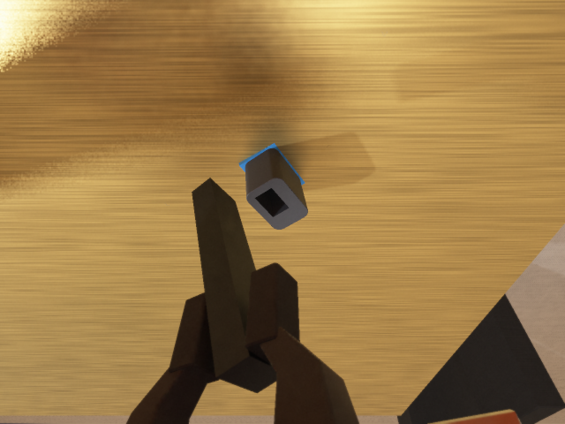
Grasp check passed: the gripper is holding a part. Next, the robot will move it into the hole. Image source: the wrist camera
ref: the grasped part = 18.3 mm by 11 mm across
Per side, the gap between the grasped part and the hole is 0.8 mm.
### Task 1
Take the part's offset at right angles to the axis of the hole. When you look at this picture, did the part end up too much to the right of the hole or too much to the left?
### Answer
left
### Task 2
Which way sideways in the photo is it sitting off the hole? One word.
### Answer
left
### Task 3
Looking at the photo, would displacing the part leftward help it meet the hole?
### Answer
No
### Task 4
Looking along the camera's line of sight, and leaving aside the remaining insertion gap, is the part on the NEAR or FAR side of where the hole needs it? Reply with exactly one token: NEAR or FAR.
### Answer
NEAR
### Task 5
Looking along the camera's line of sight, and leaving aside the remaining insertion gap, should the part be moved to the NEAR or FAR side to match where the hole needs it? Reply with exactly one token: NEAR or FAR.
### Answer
FAR
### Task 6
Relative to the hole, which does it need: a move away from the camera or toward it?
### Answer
away
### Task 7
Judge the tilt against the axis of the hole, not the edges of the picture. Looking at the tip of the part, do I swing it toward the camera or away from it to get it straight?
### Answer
Toward
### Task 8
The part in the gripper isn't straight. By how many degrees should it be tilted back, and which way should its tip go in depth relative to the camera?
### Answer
2.8°, tip toward the camera
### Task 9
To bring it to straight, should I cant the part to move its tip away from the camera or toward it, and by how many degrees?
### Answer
Tip toward the camera, 2.8°
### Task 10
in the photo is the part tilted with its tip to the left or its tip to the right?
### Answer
left
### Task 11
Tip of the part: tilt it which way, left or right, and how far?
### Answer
9.8° to the right
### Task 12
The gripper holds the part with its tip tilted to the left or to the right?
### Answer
The tip is tilted to the left.
